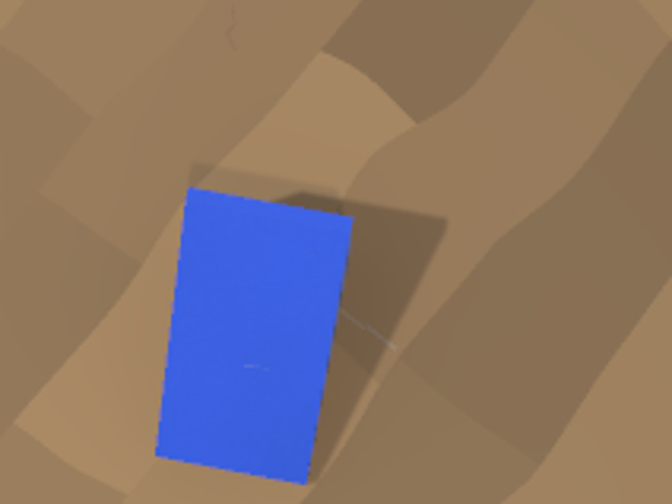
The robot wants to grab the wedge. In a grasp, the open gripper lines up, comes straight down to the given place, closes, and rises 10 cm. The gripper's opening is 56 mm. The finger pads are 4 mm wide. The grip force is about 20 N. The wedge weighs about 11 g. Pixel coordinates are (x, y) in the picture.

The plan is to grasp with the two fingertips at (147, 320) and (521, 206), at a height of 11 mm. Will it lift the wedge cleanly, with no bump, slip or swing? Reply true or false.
true
